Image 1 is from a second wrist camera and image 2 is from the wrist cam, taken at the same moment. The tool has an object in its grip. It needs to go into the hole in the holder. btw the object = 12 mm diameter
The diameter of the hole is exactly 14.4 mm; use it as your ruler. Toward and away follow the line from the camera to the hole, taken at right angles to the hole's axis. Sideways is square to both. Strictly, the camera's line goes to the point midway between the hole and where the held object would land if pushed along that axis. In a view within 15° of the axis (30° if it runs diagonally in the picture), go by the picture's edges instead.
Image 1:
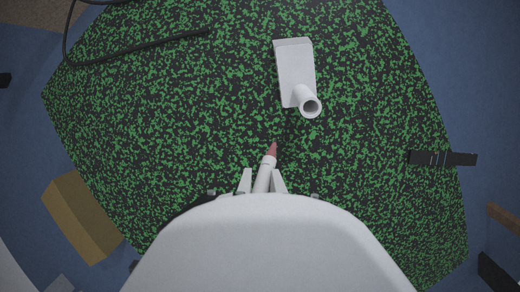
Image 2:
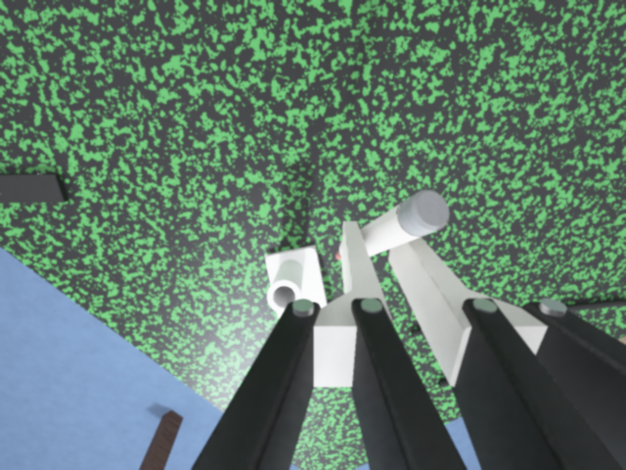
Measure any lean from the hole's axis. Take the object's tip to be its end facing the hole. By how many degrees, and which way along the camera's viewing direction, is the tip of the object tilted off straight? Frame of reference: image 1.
15.0° toward the camera

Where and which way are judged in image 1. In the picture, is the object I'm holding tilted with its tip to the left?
No

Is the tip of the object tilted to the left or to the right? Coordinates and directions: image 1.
The tip is tilted to the right.

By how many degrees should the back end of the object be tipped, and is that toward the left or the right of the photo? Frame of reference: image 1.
20.9°, toward the right.

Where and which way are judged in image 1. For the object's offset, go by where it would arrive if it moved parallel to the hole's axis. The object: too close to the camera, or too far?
Too far

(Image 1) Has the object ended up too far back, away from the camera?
Yes

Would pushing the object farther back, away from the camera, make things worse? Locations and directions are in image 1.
Yes

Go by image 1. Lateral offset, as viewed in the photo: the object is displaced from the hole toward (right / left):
Left

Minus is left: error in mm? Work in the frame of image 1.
-39 mm

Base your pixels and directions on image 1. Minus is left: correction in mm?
39 mm
